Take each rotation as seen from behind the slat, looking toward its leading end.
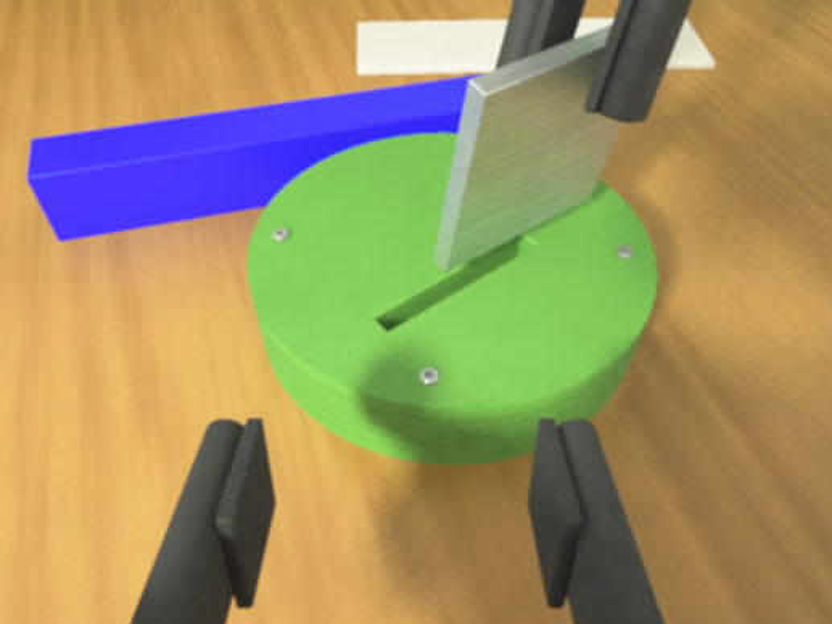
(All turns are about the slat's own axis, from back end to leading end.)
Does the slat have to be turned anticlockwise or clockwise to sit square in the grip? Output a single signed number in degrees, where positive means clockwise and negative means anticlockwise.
-21
